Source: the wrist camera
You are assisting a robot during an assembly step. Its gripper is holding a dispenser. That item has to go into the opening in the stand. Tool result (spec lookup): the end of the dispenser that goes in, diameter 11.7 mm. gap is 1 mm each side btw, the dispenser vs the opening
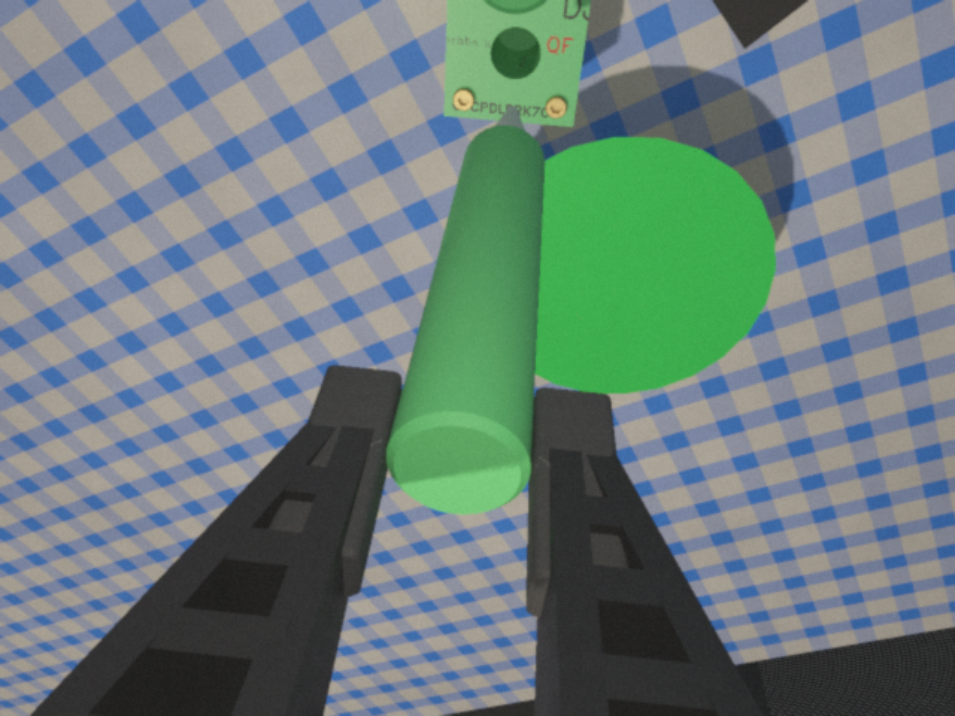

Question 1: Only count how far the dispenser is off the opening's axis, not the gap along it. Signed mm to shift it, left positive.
1 mm
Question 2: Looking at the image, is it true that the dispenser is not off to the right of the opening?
No
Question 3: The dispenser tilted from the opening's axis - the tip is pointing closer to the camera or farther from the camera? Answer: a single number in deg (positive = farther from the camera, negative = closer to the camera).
0
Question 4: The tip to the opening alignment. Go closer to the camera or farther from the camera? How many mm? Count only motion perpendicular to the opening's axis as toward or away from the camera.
1 mm farther
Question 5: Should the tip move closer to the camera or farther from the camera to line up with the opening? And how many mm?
1 mm farther
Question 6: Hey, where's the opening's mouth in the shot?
(515, 53)
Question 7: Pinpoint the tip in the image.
(512, 111)
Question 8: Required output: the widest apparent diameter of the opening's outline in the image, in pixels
53
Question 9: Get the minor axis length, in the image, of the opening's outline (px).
50
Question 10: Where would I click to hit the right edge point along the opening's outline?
(540, 56)
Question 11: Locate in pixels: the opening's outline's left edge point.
(490, 50)
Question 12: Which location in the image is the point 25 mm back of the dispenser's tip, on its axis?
(505, 157)
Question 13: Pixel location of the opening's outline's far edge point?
(512, 79)
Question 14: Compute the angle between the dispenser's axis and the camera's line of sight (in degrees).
20
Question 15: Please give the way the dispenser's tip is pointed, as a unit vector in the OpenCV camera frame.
[0.09, -0.62, 0.78]
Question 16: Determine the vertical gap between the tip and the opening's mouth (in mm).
48
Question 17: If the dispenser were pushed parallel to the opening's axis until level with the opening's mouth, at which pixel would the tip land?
(520, 49)
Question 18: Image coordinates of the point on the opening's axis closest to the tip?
(506, 117)
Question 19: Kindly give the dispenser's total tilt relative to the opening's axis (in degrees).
1
